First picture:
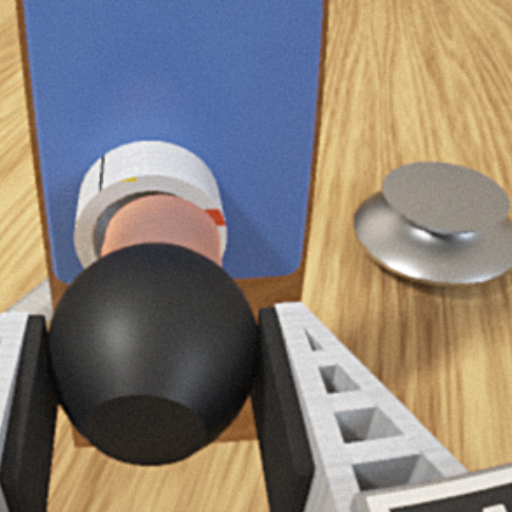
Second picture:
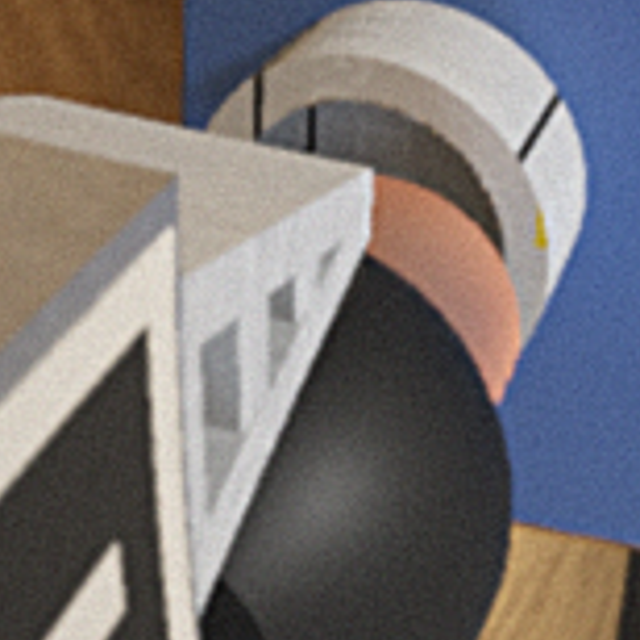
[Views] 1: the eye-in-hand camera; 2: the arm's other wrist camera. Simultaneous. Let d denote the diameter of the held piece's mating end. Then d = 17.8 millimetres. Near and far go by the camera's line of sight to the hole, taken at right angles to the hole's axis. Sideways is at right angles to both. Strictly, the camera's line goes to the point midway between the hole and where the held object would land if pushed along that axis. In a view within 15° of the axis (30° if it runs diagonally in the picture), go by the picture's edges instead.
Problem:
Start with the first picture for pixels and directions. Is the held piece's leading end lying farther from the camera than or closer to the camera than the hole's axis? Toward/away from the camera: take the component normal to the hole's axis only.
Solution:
closer
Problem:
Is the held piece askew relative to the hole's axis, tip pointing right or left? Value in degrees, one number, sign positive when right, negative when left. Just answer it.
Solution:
5
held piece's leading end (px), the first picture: (163, 241)
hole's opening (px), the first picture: (150, 240)
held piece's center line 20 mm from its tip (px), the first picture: (155, 329)
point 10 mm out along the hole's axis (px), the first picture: (151, 278)
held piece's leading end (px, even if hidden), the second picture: (384, 307)
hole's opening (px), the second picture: (363, 239)
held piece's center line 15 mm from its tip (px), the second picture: (303, 416)
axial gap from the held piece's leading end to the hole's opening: 5 mm
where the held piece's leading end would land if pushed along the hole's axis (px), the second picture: (406, 274)
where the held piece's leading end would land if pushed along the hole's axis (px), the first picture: (162, 225)
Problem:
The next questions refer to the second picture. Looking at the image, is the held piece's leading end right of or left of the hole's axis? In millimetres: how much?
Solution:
4 mm right
